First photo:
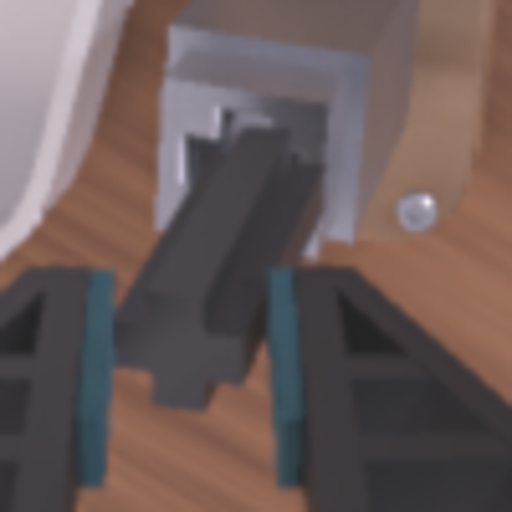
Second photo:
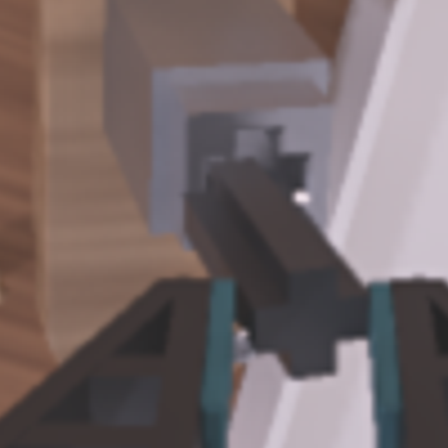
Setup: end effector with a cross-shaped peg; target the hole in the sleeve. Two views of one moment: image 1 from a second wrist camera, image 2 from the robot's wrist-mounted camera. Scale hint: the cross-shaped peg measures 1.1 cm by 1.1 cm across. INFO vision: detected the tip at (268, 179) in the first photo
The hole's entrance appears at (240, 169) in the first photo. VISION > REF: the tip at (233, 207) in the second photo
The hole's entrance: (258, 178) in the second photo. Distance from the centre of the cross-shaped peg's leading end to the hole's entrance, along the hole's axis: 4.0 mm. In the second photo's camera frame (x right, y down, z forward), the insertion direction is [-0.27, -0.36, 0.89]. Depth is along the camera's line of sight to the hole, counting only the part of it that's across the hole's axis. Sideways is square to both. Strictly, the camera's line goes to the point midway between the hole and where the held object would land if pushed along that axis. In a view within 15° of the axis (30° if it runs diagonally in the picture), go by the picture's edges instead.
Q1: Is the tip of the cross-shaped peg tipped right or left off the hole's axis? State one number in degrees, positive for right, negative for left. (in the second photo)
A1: -2

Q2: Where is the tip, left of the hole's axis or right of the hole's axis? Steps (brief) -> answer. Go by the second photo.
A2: Tip at (233, 207), hole at (258, 178)
Gap along the axis ≈ 4.0 mm
Pushed straight in, it lands at (225, 192)
Its miss has a component of 35.2 px left
Scale that way ≈ 9.22 px/mm
Offset = 35.2 / 9.22 = 3.8 mm
=> left

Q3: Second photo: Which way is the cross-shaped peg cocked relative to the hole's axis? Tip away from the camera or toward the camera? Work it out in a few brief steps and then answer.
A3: If it were straight, the cross-shaped peg would be seen about 29° from end-on
It's seen about 25° from end-on
Its rear end leans 29 - 25 = 4° toward the camera, so its tip points away from the camera
=> away

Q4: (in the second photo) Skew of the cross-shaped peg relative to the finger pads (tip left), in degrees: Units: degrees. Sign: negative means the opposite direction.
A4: +16
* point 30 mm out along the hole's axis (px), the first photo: (147, 314)
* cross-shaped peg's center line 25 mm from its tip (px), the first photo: (193, 321)
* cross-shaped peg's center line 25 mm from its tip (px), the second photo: (299, 302)
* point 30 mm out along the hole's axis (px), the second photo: (339, 308)
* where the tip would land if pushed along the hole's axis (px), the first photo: (278, 162)
